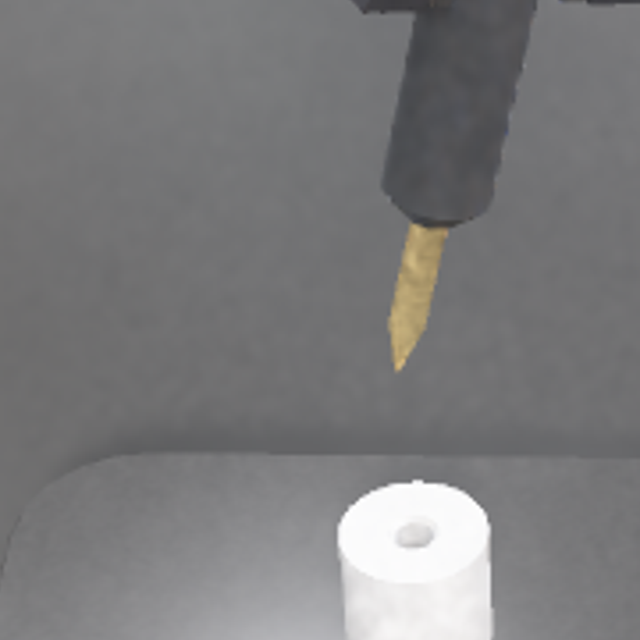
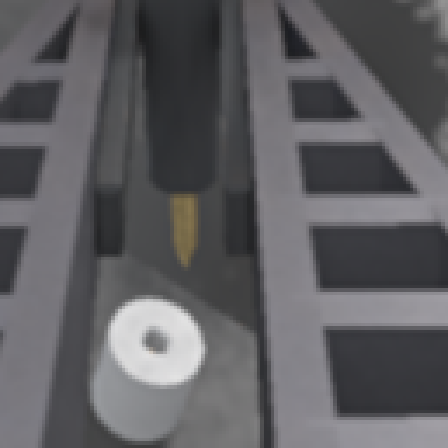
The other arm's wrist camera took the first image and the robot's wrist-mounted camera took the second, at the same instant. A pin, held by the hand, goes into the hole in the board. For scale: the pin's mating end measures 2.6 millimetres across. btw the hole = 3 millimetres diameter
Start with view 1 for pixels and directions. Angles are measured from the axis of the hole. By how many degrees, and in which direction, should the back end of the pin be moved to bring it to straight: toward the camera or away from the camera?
6°, toward the camera

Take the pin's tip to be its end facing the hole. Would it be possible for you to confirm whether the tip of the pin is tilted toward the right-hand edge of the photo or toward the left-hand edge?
It is tilted toward the left-hand edge.

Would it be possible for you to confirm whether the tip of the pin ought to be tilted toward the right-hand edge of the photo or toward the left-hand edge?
It ought to be tilted toward the right-hand edge.

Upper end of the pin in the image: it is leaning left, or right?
right

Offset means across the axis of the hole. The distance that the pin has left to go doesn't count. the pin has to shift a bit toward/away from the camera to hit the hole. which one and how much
toward, 1.2 mm
